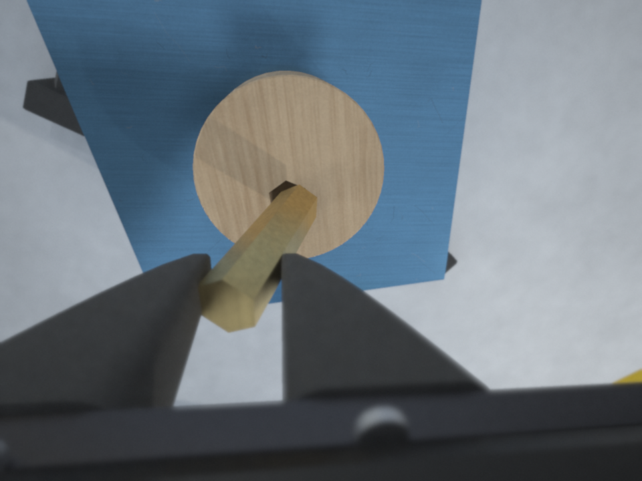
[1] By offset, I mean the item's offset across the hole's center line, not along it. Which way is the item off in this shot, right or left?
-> It's off to the right.
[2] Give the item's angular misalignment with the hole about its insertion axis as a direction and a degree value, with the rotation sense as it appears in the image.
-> clockwise 8 deg
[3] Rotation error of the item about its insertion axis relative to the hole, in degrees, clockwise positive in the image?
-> +8
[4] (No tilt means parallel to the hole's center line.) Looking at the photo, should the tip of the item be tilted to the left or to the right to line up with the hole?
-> To the left.
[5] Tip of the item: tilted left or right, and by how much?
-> Right by 20°
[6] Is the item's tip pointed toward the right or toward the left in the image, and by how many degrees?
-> Toward the right, 20°
